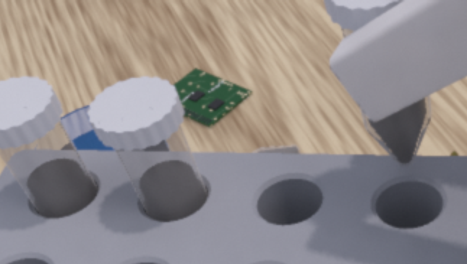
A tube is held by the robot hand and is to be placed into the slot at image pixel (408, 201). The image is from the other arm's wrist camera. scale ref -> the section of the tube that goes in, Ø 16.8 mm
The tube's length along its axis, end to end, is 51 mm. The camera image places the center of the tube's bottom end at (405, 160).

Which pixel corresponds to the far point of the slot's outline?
(406, 178)
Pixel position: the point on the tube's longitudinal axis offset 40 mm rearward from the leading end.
(380, 26)
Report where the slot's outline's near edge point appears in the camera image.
(411, 225)
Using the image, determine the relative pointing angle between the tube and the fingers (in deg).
59°
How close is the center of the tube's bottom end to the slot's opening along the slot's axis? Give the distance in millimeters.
2.7 mm
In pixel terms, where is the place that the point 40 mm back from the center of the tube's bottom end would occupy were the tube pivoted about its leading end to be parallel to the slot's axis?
(391, 15)
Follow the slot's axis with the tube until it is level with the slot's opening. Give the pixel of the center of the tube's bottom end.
(406, 168)
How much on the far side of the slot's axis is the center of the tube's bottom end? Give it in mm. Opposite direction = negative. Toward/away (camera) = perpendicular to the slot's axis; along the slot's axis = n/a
+12.2
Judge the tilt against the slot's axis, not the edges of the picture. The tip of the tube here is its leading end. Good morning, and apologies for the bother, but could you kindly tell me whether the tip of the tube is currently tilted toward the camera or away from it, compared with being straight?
Away
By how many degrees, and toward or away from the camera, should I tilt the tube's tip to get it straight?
5 degrees, toward the camera.
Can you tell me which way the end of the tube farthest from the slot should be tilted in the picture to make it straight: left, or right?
Right
